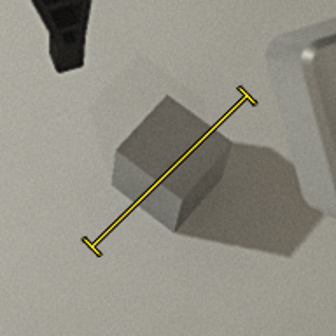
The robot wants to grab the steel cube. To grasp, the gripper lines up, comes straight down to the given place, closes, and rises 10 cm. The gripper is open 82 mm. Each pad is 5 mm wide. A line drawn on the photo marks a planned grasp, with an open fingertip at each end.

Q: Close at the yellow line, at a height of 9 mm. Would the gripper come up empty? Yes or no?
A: No
